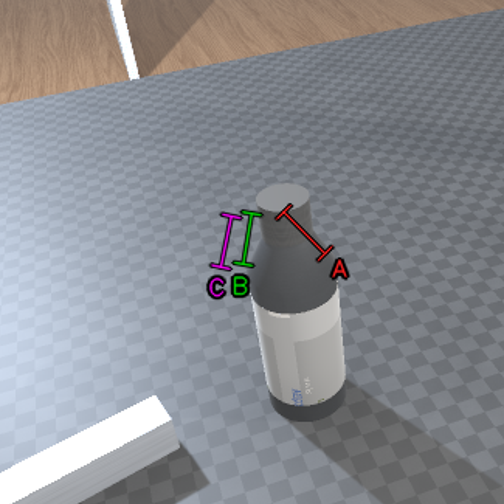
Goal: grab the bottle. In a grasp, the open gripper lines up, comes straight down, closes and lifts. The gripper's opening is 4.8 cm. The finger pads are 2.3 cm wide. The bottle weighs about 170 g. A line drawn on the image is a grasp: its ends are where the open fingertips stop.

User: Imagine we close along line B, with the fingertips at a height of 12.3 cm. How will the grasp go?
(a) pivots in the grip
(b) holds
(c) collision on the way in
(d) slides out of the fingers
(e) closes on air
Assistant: d
